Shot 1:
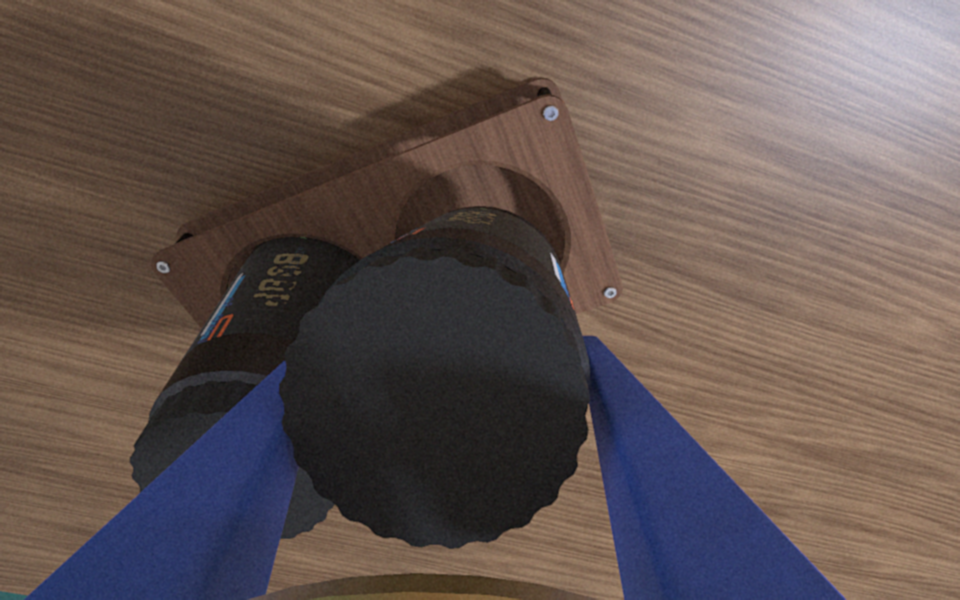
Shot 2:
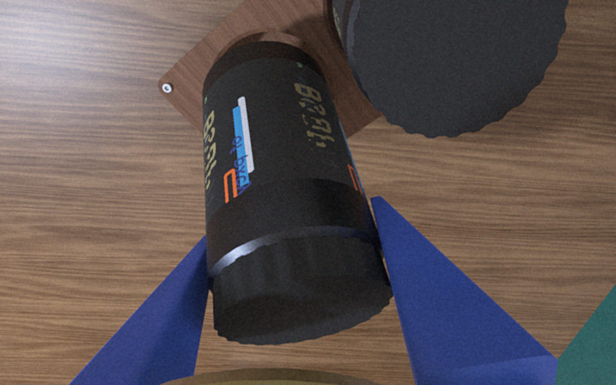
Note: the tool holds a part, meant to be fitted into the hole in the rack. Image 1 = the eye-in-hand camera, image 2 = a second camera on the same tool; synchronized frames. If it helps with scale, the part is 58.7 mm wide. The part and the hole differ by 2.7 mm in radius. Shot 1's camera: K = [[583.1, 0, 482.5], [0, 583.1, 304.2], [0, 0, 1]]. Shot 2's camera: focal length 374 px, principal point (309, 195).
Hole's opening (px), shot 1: (480, 248)
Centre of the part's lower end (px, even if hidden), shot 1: (480, 288)
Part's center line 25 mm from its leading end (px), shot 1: (474, 304)
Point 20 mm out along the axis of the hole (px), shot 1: (480, 276)
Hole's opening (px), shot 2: (273, 97)
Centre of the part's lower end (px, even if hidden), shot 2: (265, 95)
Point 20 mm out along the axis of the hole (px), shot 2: (270, 111)
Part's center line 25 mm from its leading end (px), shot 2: (272, 131)
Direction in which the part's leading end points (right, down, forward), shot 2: [-0.19, -0.79, 0.58]
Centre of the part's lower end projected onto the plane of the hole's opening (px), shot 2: (268, 84)
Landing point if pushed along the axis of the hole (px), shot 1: (480, 264)
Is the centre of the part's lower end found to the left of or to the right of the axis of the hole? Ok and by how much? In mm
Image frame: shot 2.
Left, 4 mm
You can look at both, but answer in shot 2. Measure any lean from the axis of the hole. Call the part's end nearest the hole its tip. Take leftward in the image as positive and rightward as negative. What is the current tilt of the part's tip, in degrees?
15°
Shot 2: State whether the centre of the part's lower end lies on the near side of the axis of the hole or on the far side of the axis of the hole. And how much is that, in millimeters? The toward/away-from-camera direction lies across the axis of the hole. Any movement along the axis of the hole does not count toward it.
Near side, 6 mm
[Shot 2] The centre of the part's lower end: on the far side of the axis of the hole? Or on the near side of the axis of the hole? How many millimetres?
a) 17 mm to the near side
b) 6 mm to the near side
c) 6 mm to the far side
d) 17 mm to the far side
b
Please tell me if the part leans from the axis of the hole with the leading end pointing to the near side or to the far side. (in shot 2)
Near side
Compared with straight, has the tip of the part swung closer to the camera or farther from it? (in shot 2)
closer
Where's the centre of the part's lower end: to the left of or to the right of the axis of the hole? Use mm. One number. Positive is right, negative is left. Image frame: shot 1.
0
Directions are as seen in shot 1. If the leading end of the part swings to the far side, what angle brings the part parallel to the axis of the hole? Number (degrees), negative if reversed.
-21
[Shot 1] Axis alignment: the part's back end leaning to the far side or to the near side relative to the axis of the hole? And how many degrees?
Near side, 21°
